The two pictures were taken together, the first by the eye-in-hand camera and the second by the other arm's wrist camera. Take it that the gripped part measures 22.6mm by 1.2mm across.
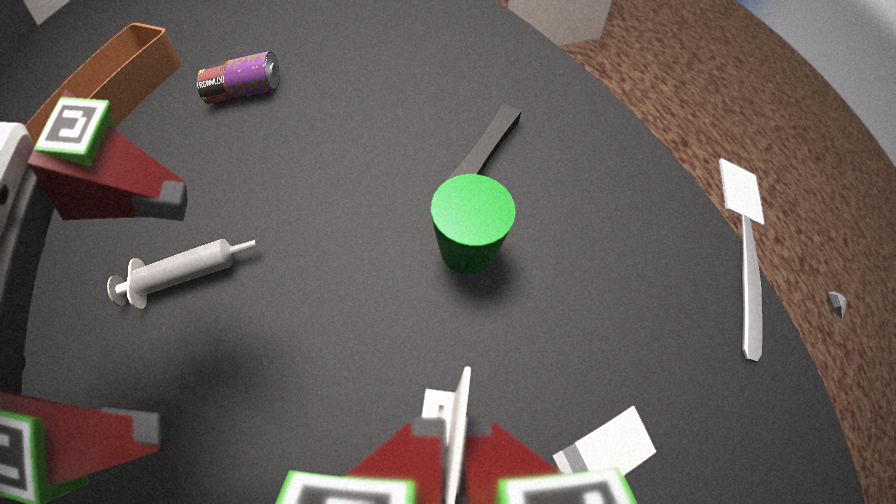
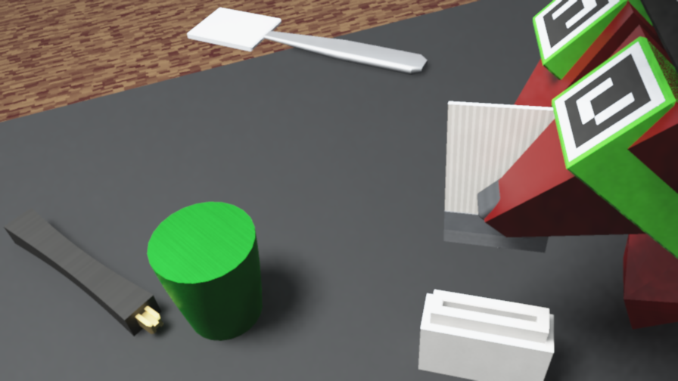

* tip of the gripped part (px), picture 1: (450, 440)
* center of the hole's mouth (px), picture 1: (436, 442)
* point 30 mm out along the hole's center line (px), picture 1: (435, 447)
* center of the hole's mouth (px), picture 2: (489, 310)
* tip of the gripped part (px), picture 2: (493, 244)
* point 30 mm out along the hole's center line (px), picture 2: (505, 230)
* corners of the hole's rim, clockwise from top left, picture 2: (443, 299), (537, 315), (537, 321), (442, 305)
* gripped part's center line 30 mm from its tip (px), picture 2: (506, 143)
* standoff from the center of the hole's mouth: 21.0 mm
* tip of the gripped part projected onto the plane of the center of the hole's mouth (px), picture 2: (483, 298)
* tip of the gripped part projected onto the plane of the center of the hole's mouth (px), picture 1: (448, 438)
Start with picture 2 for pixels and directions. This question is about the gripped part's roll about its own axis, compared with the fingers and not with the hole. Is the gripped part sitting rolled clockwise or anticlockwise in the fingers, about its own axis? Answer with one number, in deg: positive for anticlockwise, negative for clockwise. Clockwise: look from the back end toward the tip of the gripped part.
-7
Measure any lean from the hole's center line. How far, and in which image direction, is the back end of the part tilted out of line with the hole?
2° to the left
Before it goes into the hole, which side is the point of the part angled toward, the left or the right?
It's angled toward the right.
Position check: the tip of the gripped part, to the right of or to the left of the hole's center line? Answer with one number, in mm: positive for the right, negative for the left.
-1.9
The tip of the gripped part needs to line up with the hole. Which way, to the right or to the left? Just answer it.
right
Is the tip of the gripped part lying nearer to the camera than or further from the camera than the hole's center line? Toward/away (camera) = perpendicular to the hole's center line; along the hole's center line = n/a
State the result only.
further
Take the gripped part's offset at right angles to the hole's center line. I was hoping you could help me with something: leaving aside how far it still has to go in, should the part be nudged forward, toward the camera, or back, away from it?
forward
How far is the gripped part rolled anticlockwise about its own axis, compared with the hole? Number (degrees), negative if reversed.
1
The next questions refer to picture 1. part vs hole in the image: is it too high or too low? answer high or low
high
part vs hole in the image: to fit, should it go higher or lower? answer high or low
low
